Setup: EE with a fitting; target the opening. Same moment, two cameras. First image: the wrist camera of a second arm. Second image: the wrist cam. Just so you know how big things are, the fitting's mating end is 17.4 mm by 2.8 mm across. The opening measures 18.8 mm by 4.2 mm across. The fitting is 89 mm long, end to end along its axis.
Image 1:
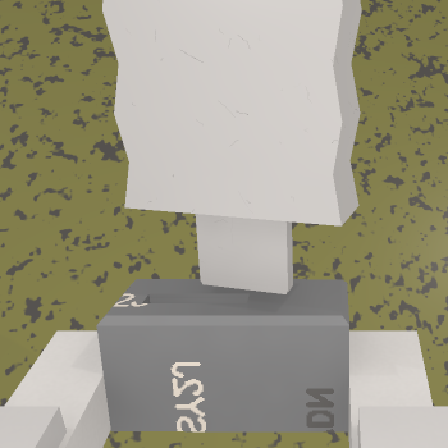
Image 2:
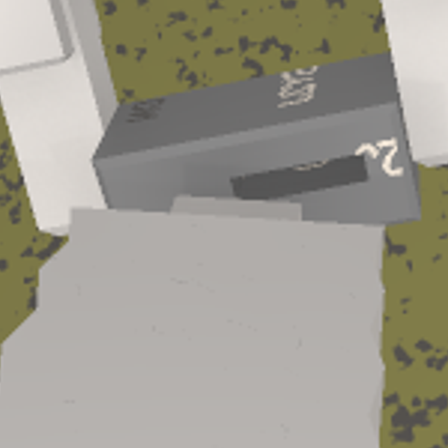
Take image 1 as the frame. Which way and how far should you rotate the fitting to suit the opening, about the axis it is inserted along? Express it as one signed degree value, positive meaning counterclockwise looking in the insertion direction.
+15°
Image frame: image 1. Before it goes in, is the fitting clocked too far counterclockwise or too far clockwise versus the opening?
clockwise
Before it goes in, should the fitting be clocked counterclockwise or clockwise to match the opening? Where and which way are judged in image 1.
counterclockwise
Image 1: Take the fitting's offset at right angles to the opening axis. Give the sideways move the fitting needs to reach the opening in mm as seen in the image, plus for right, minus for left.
-9 mm
